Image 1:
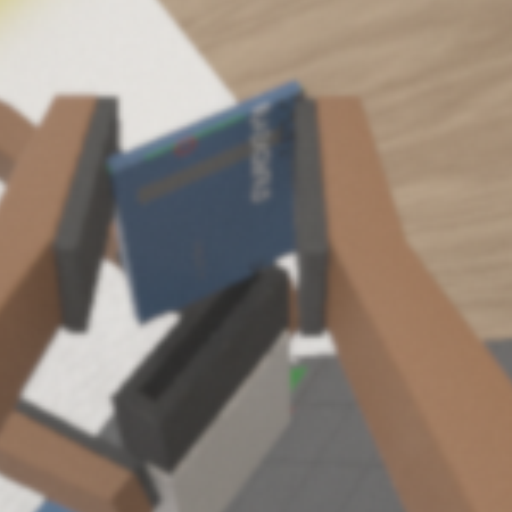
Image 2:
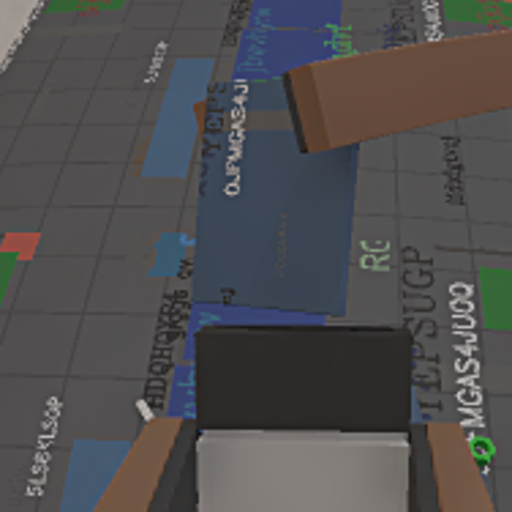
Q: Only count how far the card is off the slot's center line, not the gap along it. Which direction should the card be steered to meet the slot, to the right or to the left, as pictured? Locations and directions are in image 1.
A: It should be steered to the left.
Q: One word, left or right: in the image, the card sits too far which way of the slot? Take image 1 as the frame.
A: right
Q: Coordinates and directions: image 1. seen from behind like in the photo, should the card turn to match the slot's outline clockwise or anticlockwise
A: anticlockwise
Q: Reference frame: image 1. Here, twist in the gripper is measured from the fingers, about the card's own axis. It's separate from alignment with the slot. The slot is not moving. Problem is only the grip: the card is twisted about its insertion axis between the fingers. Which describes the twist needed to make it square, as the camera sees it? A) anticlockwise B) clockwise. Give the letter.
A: B
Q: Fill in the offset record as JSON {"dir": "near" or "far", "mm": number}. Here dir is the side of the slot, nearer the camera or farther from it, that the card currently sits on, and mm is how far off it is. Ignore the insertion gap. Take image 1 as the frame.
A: {"dir": "far", "mm": 5.1}
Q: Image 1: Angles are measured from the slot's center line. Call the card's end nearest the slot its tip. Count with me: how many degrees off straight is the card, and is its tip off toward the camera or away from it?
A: 5 degrees, away from the camera.
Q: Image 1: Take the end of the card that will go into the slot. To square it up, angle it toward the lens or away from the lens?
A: Toward the lens
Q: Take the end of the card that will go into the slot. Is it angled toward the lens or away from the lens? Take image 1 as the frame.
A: Away from the lens
